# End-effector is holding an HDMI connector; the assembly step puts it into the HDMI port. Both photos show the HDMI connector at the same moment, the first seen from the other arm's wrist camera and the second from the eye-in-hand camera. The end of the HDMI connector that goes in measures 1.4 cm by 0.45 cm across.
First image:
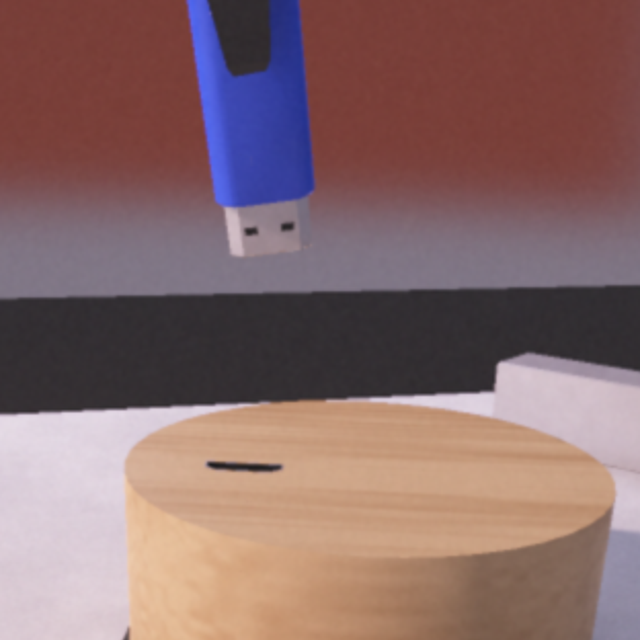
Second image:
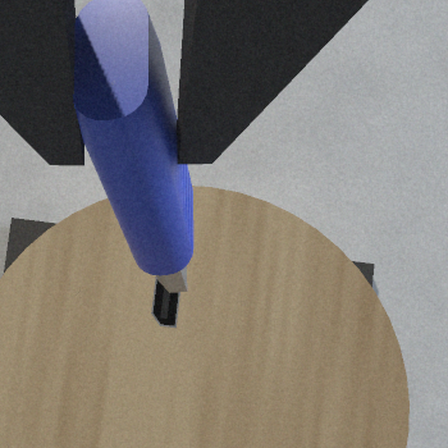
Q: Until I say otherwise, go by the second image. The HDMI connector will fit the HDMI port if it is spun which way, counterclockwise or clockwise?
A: clockwise
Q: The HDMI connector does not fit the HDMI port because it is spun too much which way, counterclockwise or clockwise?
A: counterclockwise
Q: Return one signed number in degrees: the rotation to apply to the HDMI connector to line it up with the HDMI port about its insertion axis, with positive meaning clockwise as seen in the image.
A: 7.3
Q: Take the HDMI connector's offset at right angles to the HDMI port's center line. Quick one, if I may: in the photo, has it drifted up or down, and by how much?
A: Down, 4.4 mm
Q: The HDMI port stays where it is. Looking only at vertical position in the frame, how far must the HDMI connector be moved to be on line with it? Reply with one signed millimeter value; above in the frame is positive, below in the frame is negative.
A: +4.4 mm
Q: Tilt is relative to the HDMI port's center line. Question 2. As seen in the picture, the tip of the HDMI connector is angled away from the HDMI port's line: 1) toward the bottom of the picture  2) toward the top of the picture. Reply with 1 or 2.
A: 1
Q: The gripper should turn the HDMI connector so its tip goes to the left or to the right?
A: So the tip goes to the left.
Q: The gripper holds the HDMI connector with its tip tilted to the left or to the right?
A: The tip is tilted to the right.
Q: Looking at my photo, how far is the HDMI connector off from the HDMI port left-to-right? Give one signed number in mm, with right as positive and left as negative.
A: -1.9 mm
